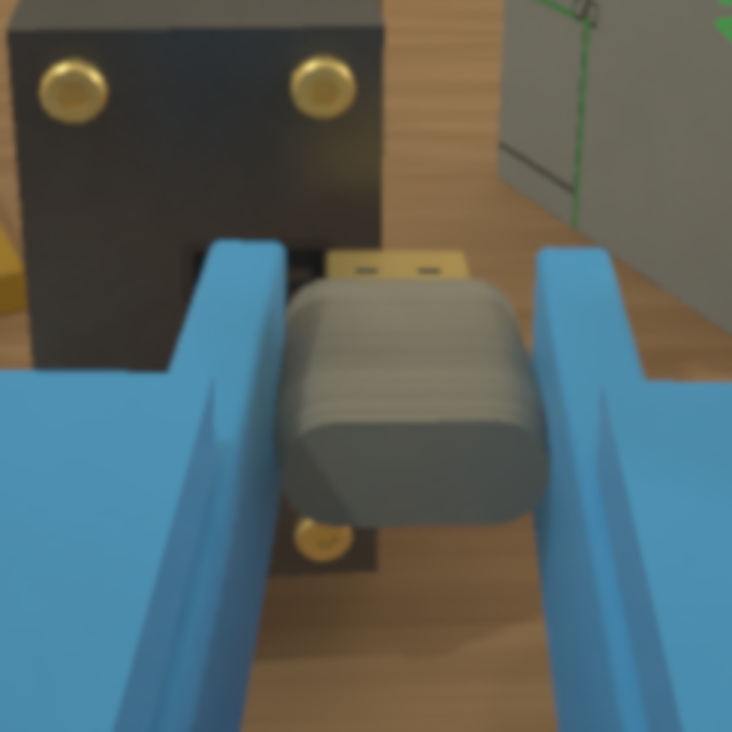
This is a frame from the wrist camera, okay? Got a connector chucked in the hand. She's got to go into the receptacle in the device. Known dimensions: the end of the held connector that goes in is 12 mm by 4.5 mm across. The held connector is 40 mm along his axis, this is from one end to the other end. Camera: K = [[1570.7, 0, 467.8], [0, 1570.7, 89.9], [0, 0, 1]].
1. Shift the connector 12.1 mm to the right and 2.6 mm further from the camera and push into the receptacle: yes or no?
No. That move goes the wrong way. Swing the connector's rear end 2° to the right and 10° further from the camera, pivoting on its tip. Shift the connector 12.1 mm to the left and 2.6 mm further from the camera. Then push it straight in.
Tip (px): (395, 275)
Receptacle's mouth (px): (259, 272)
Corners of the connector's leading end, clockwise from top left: (327, 250), (463, 251), (462, 299), (327, 299)
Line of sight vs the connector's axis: 19°
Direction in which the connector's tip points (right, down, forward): [-0.08, -0.20, 0.98]
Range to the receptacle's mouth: 14.8 cm
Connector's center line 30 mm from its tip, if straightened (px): (431, 475)
